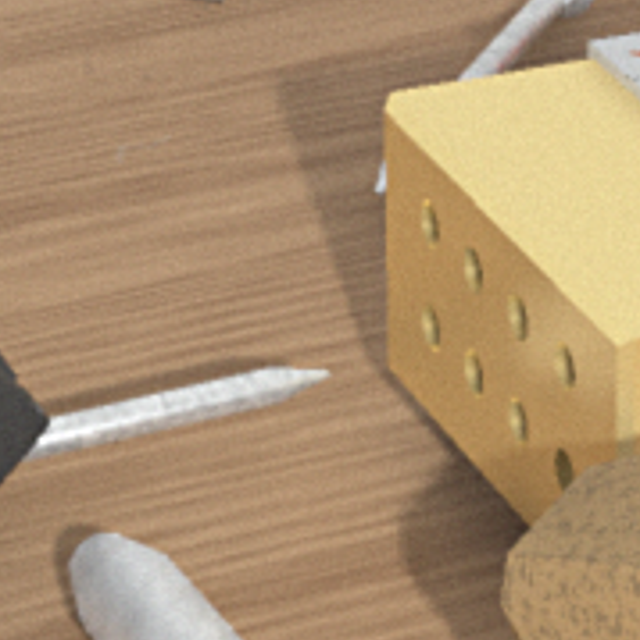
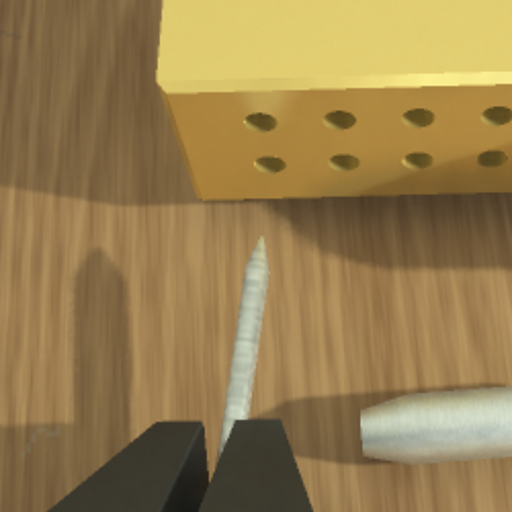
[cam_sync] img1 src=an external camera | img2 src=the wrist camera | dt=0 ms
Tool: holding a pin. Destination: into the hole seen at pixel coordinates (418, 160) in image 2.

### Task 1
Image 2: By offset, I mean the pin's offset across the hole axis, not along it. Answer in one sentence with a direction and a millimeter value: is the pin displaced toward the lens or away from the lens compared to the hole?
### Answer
It is displaced 5.2 mm away from the lens.

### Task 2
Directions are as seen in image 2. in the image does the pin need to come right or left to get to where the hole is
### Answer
right

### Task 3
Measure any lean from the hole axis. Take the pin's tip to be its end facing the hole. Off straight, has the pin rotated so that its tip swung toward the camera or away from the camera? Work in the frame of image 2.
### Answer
Toward the camera

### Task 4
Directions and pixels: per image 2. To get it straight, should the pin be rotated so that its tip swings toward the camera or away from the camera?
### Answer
Away from the camera

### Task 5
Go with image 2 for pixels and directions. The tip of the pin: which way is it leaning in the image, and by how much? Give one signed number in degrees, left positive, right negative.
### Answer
-6°

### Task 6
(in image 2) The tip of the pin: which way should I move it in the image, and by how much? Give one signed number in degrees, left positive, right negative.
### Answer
6°

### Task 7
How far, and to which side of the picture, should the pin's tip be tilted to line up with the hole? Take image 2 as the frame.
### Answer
6° to the left
